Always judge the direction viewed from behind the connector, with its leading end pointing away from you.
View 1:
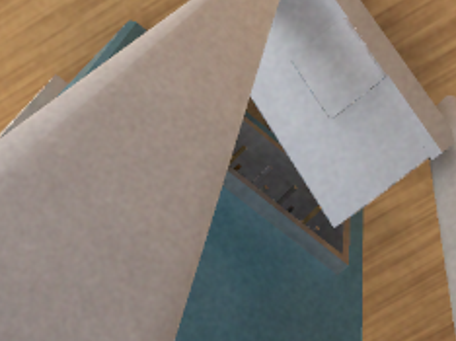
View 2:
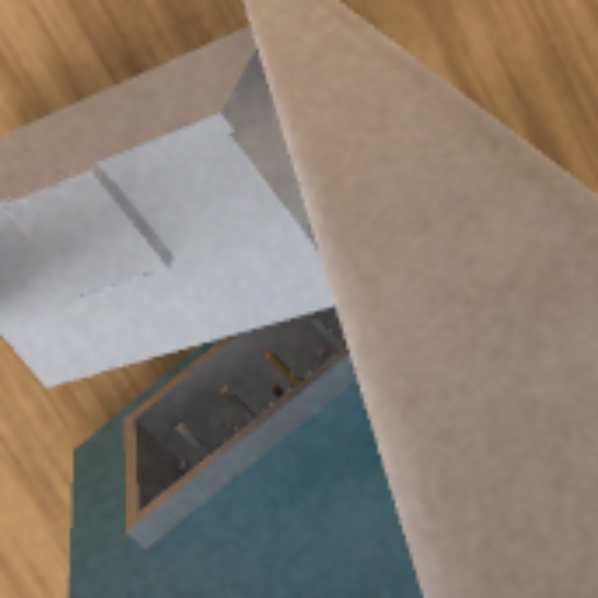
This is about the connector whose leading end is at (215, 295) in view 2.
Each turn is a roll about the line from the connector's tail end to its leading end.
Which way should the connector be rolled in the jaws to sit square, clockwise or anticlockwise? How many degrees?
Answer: anticlockwise, 29°
